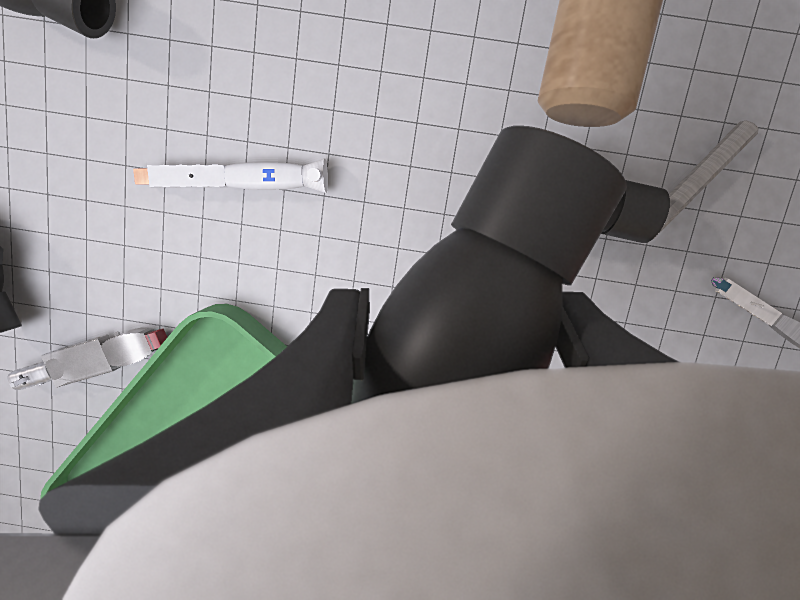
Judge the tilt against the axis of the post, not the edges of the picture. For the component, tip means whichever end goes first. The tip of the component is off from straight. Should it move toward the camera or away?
toward
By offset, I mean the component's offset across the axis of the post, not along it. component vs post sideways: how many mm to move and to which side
1.7 mm, right
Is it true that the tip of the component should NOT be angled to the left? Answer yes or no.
no
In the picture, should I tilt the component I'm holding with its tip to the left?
Yes
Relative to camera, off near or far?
Far
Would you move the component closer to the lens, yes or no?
Yes
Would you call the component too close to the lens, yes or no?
No
